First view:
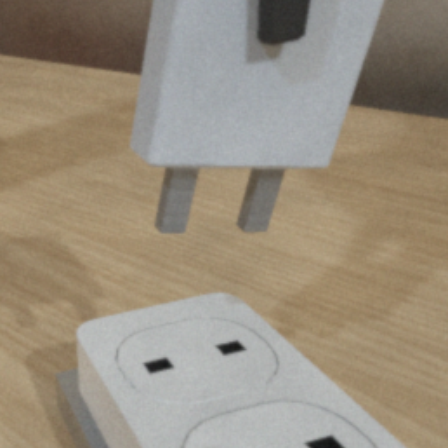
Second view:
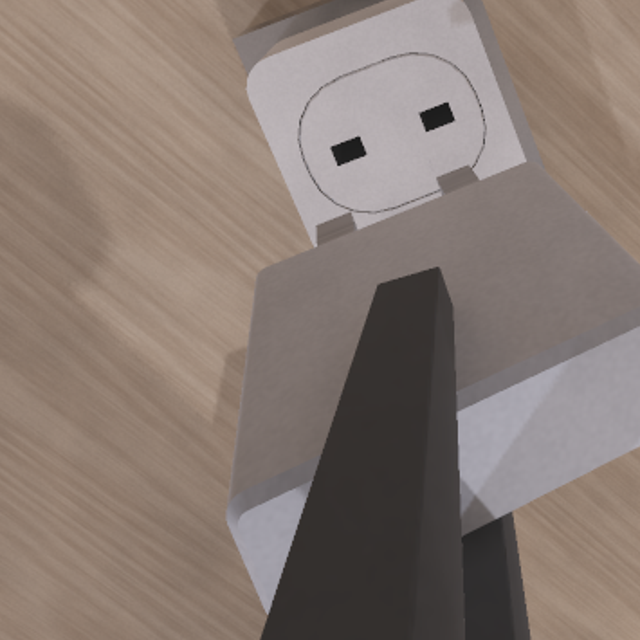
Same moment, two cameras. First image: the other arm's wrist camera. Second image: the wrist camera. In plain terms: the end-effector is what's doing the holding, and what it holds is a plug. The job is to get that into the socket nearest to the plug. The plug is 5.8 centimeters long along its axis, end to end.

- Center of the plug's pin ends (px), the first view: [210, 230]
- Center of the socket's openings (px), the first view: [195, 356]
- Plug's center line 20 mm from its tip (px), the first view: [230, 149]
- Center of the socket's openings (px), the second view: [392, 134]
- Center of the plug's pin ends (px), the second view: [397, 203]
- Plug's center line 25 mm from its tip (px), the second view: [422, 275]
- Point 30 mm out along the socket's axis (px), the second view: [389, 187]
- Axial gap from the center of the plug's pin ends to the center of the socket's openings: 38 mm
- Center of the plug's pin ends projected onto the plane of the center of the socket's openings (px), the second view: [399, 131]
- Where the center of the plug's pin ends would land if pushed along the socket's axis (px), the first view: [200, 355]
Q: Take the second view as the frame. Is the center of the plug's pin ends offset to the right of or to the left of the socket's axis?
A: Right
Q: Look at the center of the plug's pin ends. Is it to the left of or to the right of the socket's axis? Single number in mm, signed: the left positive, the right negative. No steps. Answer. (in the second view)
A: -1
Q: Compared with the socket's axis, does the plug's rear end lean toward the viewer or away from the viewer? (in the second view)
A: Toward
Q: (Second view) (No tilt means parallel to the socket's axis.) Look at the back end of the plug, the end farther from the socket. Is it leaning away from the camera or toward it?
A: Toward it
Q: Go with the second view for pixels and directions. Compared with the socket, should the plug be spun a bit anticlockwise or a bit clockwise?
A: anticlockwise
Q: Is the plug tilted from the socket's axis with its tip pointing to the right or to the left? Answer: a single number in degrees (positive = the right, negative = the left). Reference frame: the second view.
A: -9
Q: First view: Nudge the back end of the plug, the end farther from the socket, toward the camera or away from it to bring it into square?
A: Toward the camera
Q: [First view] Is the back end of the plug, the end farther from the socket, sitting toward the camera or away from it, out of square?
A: Away from it
